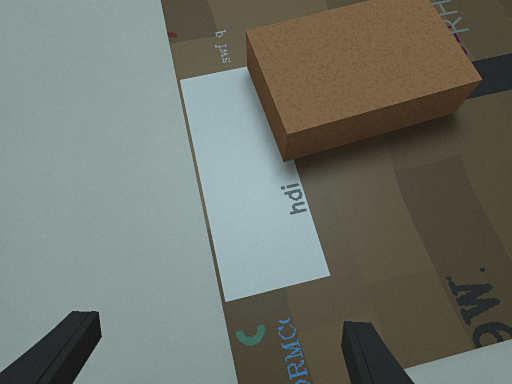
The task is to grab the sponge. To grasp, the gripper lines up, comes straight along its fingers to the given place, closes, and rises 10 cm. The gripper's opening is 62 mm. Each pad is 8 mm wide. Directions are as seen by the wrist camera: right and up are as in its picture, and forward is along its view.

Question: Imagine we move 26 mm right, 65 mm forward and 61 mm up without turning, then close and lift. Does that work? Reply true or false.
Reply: false

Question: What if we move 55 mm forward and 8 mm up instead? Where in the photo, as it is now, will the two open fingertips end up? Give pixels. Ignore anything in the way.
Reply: (157, 256) and (310, 261)
